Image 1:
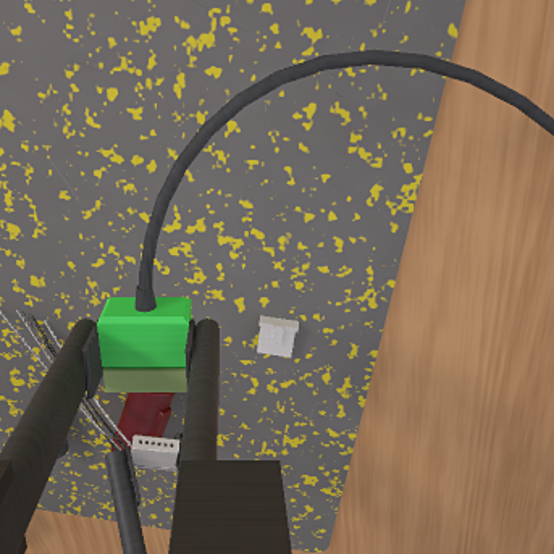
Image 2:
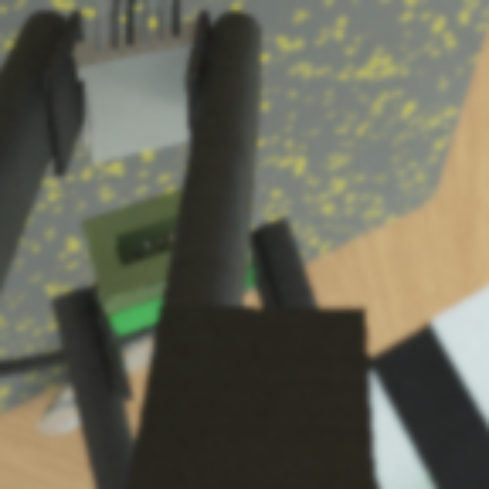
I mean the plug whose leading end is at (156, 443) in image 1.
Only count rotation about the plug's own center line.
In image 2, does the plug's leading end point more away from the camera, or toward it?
away

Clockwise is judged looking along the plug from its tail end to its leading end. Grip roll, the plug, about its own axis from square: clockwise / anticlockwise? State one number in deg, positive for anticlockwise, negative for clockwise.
21.5

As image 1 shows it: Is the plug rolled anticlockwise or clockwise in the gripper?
clockwise

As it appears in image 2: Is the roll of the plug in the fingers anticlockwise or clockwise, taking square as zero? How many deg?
21.5° anticlockwise
